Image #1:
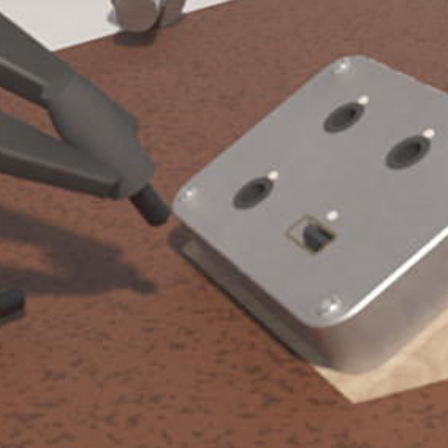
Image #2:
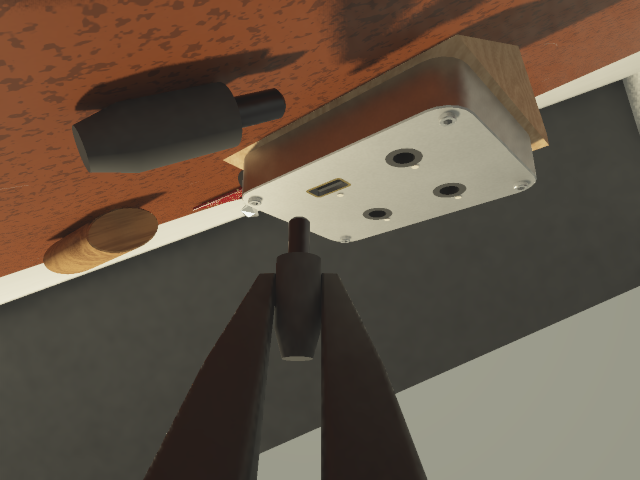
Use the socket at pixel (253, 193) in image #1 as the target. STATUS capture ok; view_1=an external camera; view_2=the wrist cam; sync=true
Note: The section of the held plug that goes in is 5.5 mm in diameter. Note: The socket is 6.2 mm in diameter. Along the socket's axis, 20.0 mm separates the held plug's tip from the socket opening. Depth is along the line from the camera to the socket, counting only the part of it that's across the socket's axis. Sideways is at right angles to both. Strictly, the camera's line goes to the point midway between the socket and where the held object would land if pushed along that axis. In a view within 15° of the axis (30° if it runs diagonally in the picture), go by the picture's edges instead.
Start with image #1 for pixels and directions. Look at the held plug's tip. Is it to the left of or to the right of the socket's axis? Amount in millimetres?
18.7 mm left
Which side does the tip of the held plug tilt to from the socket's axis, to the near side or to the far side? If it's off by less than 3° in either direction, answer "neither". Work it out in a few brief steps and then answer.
If it were straight, the held plug would be seen about 61° from end-on
It's seen about 62° from end-on
Its back end leans 62 - 61 = 1° to the far side, so its tip points to the near side
Answer: neither
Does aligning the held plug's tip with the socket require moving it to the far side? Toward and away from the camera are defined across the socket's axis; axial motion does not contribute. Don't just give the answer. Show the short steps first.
Image #1: tip at (162, 219), socket at (253, 193)
Image #2: tip at (299, 219), socket at (403, 158)
Let g be the gap along the axis, d the offset away from image #1's camera, and s the offset to the right in image #1
s ≈ -18.7 mm
In image #1 it looks 6.0 mm out along the axis: 0.87 g + 0.5 d + 0.02 s = 6.0
In image #2 it looks -27.5 mm across the axis (right is positive): 0.92 d + 0.38 s = -27.5
Solving: g = 20.1 mm, d = -22.2 mm
Answer: yes
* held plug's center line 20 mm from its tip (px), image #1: (104, 146)
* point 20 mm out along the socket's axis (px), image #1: (206, 125)
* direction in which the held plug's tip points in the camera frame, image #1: [0.49, 0.67, 0.55]
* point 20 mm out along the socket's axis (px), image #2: (408, 224)
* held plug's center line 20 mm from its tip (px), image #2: (298, 294)
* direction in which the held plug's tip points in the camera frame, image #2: [0.00, -0.94, 0.35]
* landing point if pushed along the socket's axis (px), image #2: (300, 151)
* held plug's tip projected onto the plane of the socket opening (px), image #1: (213, 287)
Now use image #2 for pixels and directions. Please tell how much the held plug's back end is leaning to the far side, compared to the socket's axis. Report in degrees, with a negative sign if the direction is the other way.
-1
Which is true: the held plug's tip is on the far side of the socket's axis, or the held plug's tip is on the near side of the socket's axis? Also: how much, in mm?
5.6 mm to the near side
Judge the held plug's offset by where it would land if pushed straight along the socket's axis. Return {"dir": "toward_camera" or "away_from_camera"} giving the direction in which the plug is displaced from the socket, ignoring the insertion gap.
{"dir": "toward_camera"}
